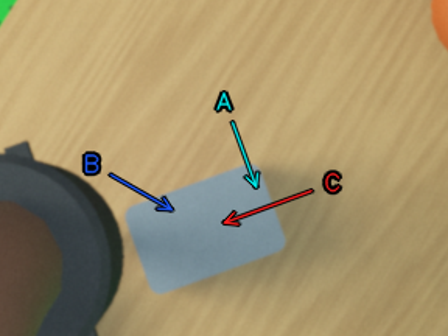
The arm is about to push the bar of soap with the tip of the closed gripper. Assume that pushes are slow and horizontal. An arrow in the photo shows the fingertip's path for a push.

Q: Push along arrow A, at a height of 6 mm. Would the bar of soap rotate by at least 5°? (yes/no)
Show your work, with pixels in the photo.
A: The push goes from (232, 122) to (256, 186).
In the photo, it goes mostly down.
The center of mass is at (204, 228).
The push's line passes right of the center of mass.
Pushing down, right of the center of mass, turns it clockwise.
Answer: yes
